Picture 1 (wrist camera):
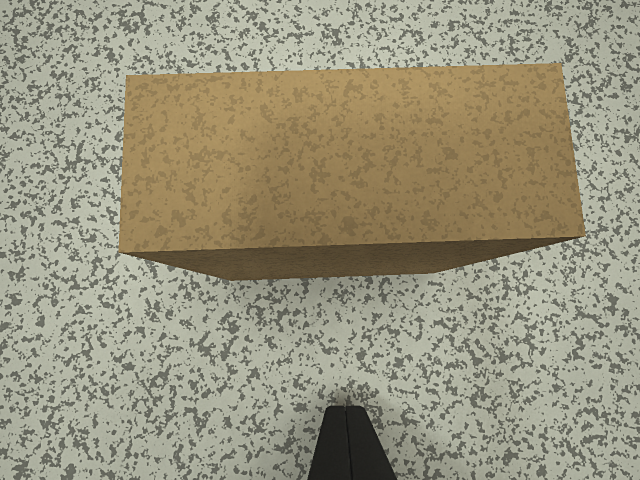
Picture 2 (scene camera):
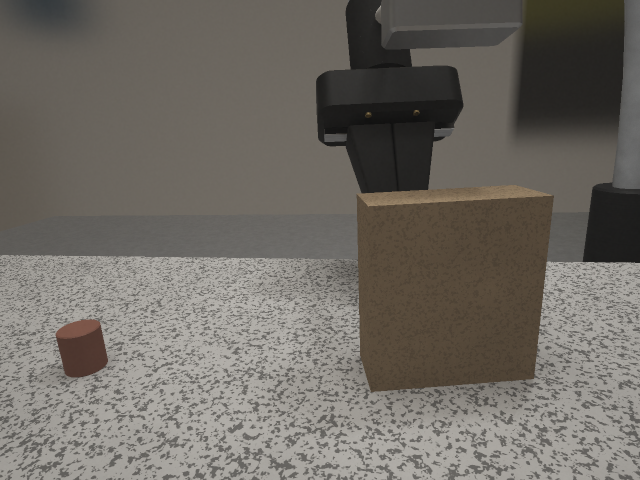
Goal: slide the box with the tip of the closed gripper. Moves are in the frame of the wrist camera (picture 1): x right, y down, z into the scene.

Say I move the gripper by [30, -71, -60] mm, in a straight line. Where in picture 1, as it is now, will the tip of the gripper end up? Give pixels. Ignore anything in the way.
[519, 177]

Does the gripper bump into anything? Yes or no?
Yes

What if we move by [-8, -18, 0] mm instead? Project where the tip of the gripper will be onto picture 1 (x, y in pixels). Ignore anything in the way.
[322, 358]

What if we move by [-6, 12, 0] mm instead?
[327, 446]
